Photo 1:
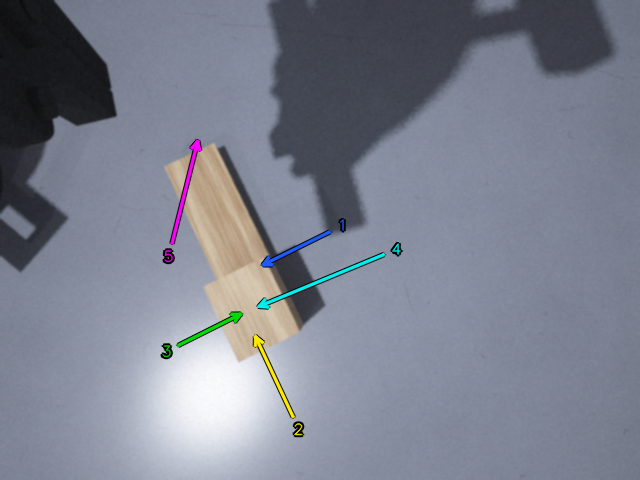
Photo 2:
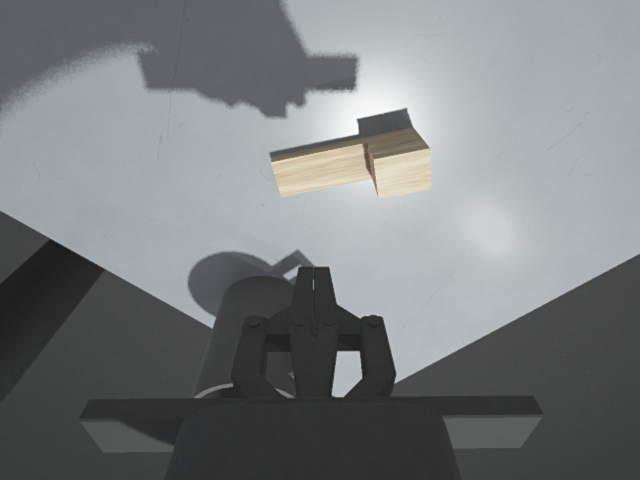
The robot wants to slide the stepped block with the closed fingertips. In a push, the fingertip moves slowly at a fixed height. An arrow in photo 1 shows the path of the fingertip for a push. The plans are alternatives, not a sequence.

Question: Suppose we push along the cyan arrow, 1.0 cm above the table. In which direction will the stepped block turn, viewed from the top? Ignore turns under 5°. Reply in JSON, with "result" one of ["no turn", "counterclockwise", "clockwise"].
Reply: {"result": "clockwise"}

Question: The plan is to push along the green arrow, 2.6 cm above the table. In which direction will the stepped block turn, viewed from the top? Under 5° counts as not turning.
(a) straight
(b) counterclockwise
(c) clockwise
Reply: b
